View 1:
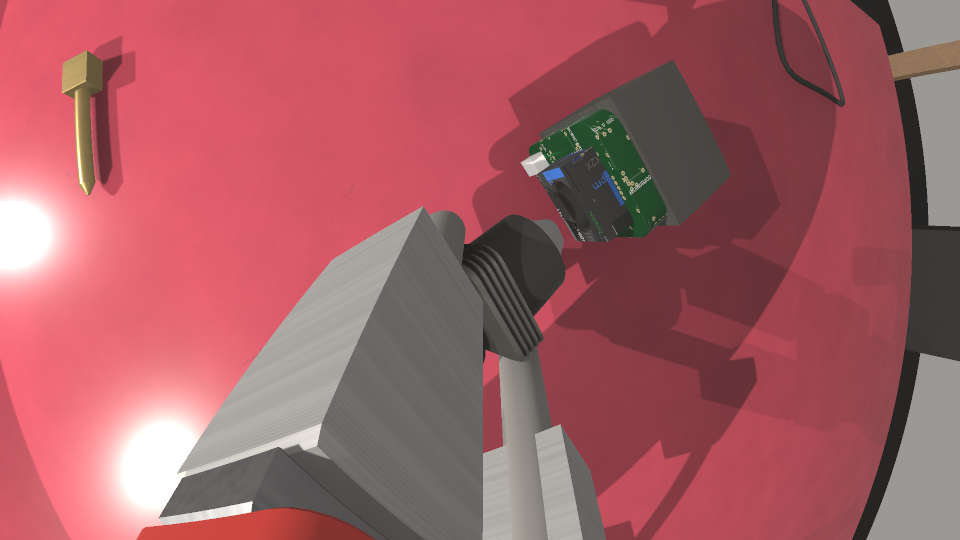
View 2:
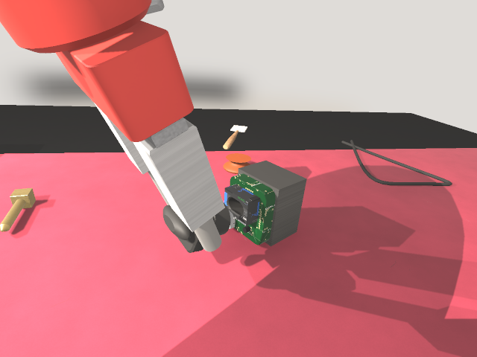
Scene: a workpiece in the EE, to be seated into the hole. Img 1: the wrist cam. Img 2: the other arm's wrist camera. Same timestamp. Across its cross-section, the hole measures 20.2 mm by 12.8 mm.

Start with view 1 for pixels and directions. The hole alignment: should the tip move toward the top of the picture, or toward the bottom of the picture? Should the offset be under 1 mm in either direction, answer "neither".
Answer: up
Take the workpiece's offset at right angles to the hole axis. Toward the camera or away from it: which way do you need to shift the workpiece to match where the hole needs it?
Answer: Toward
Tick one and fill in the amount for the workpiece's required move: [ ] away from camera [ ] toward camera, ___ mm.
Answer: Toward camera, 3.5 mm
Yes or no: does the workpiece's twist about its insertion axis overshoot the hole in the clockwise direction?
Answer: Yes
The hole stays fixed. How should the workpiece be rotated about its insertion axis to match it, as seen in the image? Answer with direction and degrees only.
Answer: counterclockwise 11.3 degrees
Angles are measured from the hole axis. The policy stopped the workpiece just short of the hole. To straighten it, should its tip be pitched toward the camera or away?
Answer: Its tip should be pitched toward the camera.
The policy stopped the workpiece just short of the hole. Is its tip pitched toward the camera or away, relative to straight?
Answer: Its tip is pitched away from the camera.
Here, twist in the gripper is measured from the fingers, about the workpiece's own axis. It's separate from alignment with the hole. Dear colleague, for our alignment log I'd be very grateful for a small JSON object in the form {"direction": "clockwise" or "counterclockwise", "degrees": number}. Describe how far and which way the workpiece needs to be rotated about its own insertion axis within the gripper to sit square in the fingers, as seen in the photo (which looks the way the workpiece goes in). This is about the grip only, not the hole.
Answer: {"direction": "counterclockwise", "degrees": 3.2}
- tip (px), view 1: (553, 232)
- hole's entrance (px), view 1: (570, 206)
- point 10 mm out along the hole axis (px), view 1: (550, 221)
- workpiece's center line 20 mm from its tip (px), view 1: (518, 265)
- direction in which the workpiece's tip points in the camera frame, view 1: [0.68, -0.60, 0.42]
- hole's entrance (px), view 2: (235, 206)
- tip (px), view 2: (229, 215)
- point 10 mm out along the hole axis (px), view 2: (226, 210)
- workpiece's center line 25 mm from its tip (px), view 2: (205, 218)
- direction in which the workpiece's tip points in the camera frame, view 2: [0.70, 0.00, 0.71]
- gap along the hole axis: 10.4 mm
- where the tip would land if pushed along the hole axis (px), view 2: (238, 211)
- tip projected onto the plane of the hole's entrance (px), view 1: (573, 217)
